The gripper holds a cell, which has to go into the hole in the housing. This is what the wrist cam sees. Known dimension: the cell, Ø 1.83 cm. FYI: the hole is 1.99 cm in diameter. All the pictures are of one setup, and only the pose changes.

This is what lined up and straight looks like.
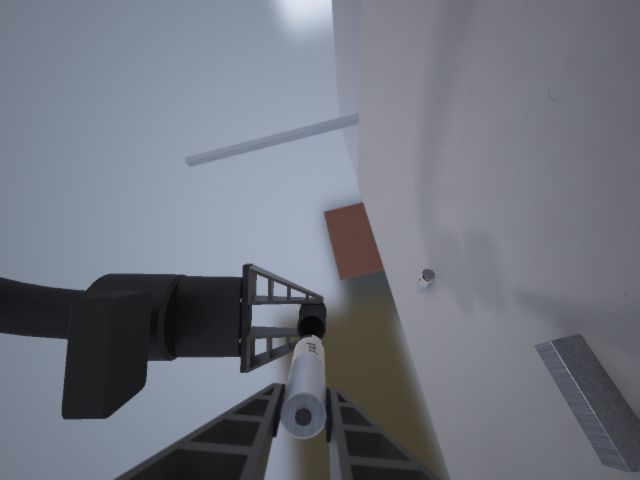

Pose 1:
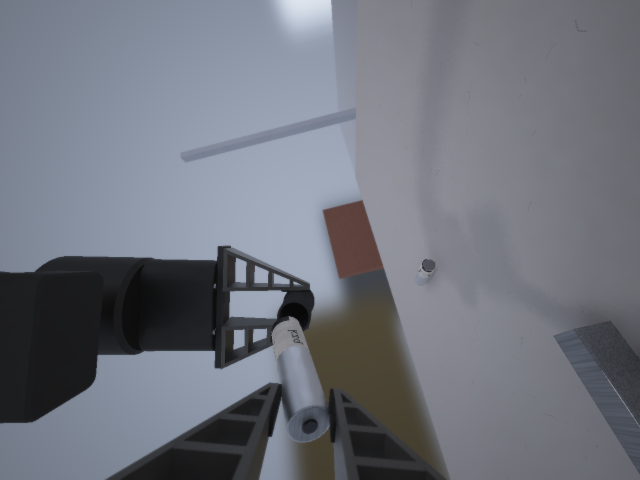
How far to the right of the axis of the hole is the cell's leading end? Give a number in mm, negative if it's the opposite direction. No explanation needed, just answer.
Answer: -2.1

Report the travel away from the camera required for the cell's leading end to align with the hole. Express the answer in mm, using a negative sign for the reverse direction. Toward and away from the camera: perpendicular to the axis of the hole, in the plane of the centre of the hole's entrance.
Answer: -4.2

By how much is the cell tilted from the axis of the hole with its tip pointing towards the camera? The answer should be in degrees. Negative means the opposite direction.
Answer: 10.3
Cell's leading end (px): (286, 329)
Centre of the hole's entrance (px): (293, 317)
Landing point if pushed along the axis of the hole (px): (288, 321)
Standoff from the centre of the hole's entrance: 15.2 mm

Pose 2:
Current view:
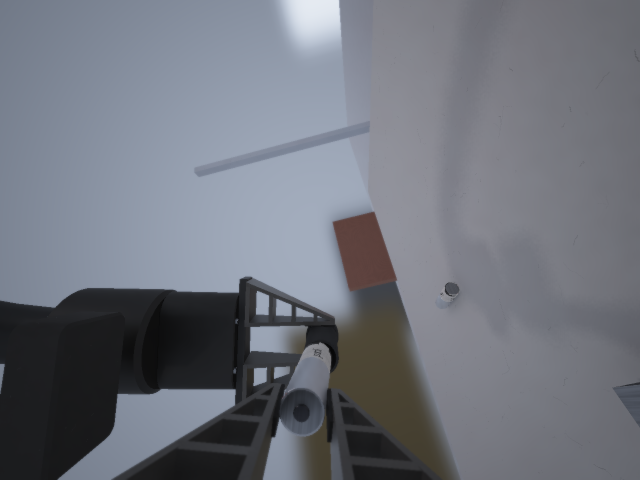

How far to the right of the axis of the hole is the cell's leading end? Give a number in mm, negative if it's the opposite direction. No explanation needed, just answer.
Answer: -2.3

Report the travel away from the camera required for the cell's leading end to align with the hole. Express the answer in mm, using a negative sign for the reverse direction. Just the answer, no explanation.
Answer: 0.8

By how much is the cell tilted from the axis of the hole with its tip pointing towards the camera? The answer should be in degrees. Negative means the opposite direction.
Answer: -3.2
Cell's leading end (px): (317, 356)
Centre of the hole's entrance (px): (320, 358)
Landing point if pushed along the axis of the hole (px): (317, 356)
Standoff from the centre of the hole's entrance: 0.8 mm

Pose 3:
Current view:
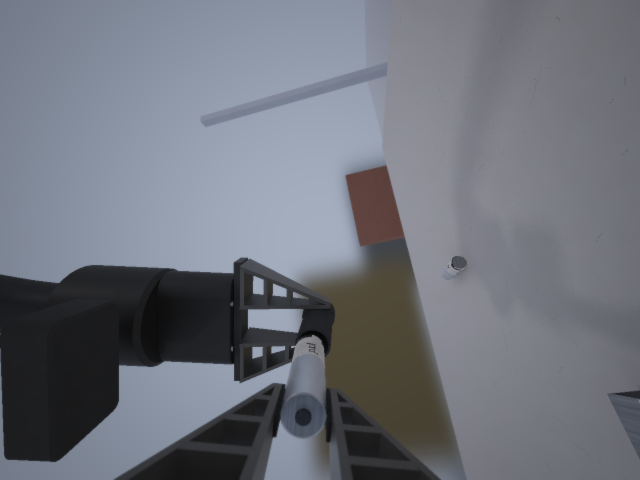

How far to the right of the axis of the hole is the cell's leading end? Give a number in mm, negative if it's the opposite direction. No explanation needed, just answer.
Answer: -1.5

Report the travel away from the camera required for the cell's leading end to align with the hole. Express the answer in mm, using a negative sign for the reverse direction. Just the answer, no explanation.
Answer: -1.5

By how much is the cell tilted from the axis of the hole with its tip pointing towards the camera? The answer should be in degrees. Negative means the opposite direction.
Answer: -8.7
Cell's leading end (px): (309, 348)
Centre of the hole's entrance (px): (312, 344)
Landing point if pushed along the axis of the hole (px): (310, 346)
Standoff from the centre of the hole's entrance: 2.8 mm

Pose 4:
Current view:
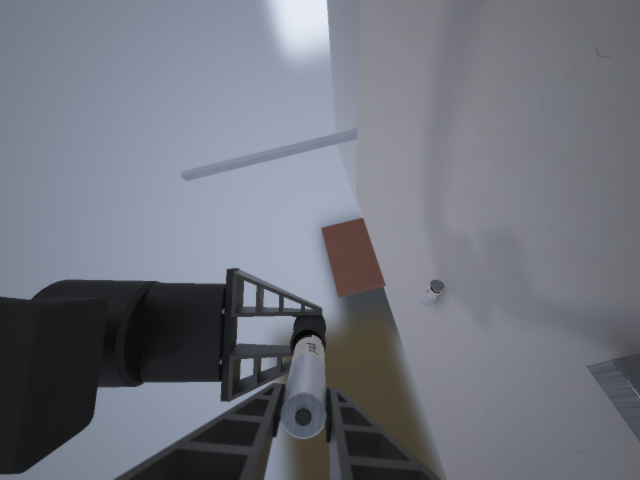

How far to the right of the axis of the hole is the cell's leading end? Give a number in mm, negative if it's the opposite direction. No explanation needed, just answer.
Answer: 1.3

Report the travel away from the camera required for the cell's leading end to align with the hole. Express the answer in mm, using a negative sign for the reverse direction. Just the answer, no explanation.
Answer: -1.7

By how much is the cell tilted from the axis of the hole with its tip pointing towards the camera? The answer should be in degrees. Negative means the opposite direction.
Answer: 3.8
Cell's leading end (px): (309, 348)
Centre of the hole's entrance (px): (307, 345)
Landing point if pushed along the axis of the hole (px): (309, 348)
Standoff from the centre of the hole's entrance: 0.7 mm

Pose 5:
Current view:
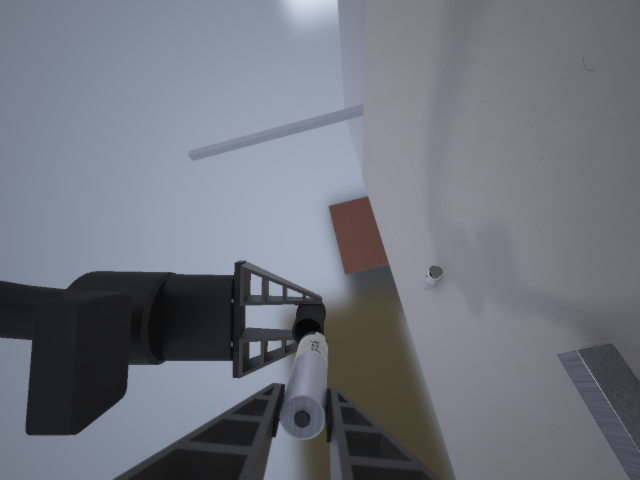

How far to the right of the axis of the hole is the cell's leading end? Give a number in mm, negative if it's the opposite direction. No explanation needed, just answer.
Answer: 5.1

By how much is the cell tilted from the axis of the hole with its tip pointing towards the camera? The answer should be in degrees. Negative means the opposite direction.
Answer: 1.5
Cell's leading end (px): (313, 345)
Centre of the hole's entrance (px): (307, 332)
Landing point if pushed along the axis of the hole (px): (314, 332)
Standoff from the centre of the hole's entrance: 21.8 mm

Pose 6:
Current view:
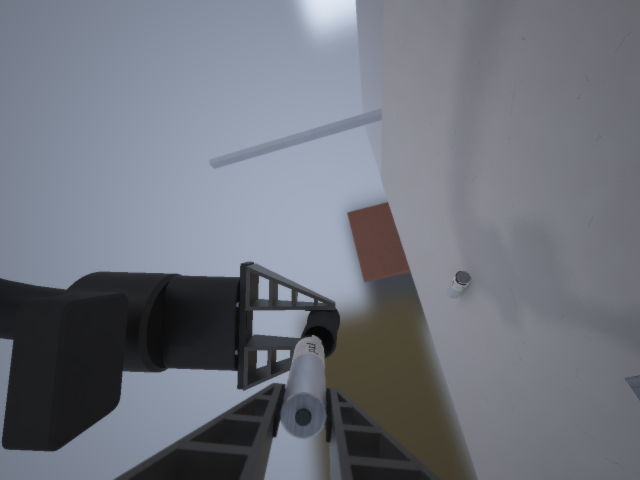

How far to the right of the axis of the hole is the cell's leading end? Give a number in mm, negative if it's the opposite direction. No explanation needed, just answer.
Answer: -4.0

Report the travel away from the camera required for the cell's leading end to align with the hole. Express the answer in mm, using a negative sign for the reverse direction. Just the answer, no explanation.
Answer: -5.7
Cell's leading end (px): (309, 348)
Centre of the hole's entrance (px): (318, 341)
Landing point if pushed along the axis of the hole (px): (309, 348)
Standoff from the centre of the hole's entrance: 1.1 mm

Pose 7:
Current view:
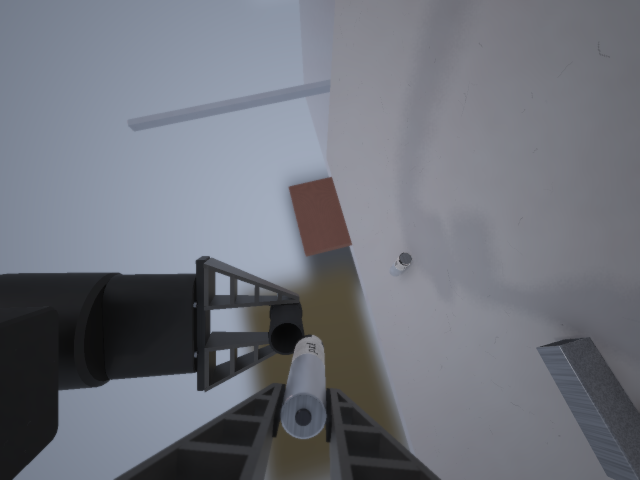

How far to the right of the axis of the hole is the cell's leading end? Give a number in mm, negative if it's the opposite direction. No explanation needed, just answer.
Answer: 13.5

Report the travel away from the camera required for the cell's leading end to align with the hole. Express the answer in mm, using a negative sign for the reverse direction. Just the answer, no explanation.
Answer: -8.1

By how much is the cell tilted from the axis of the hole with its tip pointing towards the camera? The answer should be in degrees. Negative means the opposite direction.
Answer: -6.1
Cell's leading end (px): (309, 348)
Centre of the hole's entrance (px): (286, 338)
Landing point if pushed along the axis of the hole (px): (309, 346)
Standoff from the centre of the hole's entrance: 2.9 mm
